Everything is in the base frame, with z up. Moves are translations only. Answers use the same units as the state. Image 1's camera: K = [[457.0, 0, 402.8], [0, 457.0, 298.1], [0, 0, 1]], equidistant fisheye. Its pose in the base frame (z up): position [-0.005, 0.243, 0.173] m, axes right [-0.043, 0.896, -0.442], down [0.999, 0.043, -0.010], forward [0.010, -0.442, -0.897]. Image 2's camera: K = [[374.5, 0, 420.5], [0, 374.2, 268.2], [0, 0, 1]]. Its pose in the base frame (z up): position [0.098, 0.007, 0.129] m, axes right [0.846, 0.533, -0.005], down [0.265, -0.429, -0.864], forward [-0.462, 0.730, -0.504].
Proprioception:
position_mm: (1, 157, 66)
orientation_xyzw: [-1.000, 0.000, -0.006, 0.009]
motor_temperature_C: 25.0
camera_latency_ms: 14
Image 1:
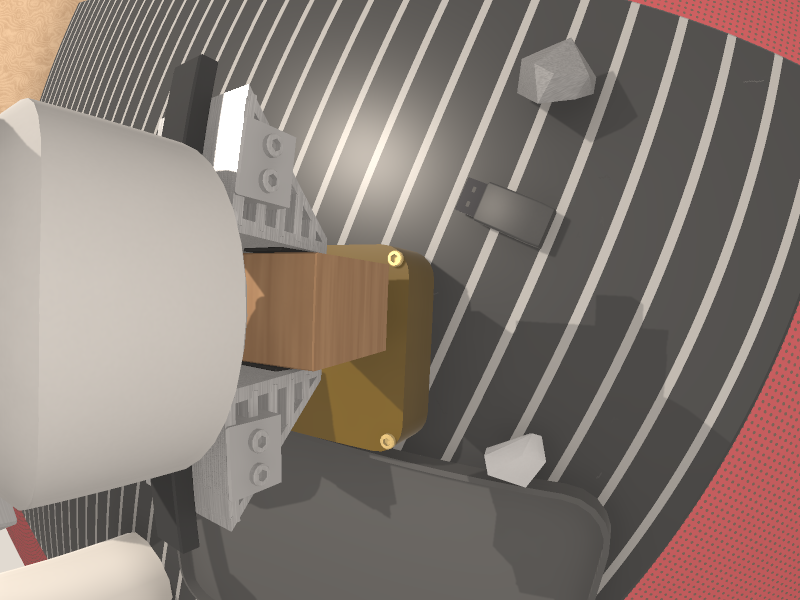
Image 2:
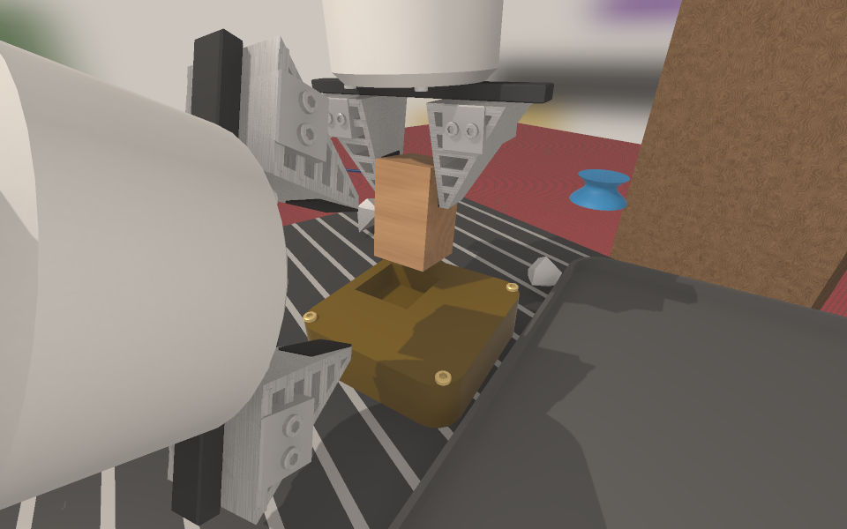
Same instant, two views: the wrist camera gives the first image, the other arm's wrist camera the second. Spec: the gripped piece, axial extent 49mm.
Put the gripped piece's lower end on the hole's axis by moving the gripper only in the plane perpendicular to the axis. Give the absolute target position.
(1, 143, 66)
